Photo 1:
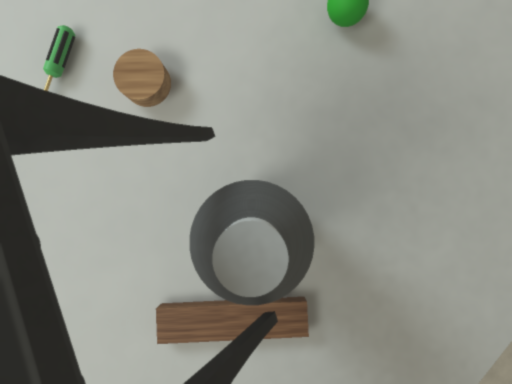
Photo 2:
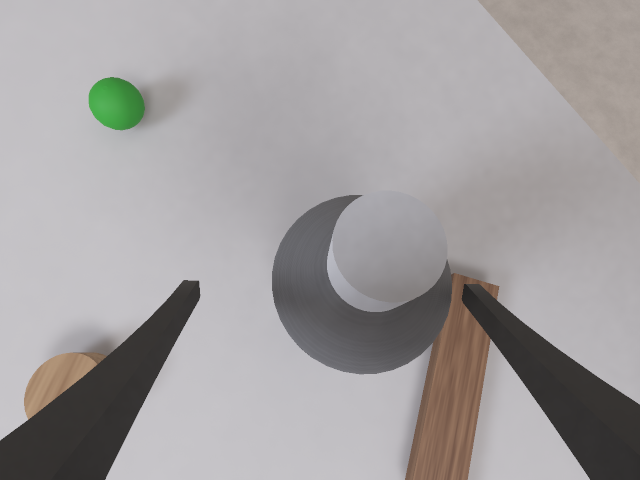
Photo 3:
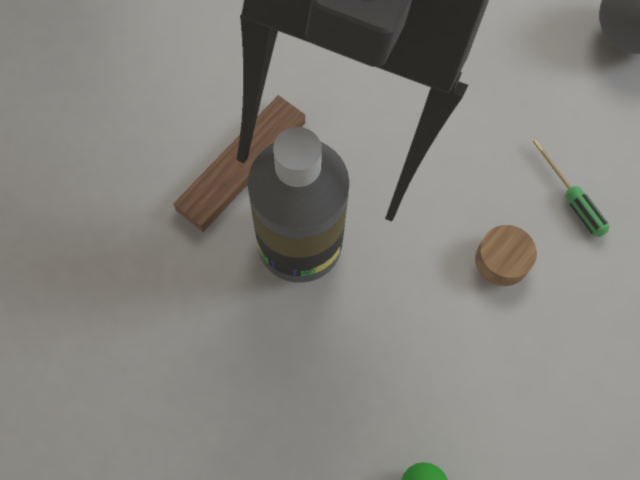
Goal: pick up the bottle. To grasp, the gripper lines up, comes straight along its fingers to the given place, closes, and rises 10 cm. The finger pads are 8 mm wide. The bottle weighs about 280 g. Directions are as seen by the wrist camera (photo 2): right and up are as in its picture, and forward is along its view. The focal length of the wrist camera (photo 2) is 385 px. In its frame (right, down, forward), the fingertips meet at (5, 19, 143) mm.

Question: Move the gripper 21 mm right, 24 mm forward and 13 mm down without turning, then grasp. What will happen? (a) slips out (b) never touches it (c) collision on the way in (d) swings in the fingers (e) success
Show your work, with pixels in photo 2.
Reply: Open fingertips: (265, 311) and (490, 313)
Their height above the table: 75 mm
Way in: clear.
The fingers overlap it by 42 mm from their tips.
Width at the pads: 62 mm
Once gripped, the pads press on it about 15° from head-on.
Weight: about 280 g
Center of mass: (348, 295)
The pads can hold that.
Answer: e
